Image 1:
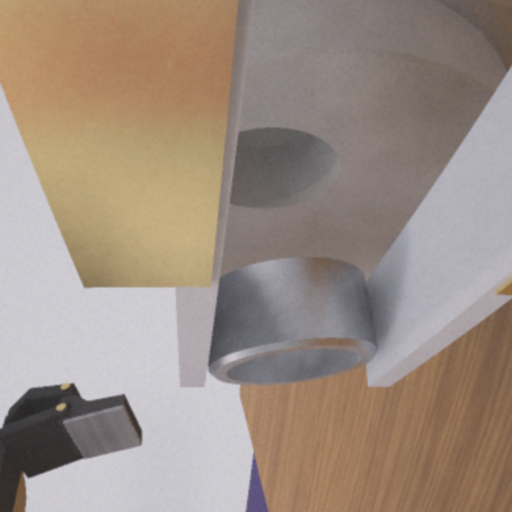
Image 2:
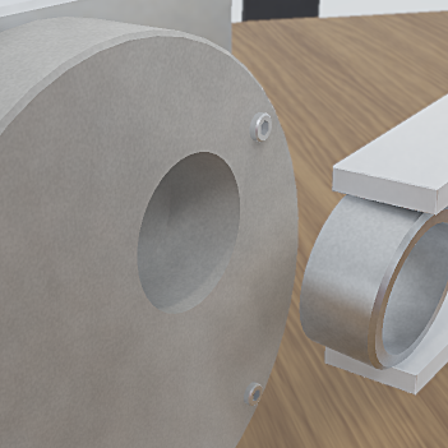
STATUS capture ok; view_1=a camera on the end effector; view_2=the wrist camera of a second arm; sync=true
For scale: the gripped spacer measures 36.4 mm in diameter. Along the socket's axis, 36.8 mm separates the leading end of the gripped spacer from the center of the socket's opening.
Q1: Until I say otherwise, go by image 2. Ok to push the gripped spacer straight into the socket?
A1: Not yet. Tilt the gripped spacer's back end 4 degrees up in the image, pivoting on its leading end. Move the gripped spacer 3.7 mm down in the image and 7.0 mm closer to the camera. Then push it straight in.
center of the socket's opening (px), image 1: (267, 172)
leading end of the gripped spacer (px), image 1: (283, 291)
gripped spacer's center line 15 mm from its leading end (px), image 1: (292, 357)
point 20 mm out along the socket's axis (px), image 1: (272, 239)
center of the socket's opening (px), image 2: (191, 235)
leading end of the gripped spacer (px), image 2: (347, 263)
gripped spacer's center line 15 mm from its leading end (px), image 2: (409, 286)
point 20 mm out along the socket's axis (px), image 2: (262, 256)
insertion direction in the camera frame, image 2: [-0.77, -0.34, 0.55]
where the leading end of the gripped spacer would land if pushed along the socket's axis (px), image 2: (212, 224)
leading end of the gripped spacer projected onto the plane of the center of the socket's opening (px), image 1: (273, 154)
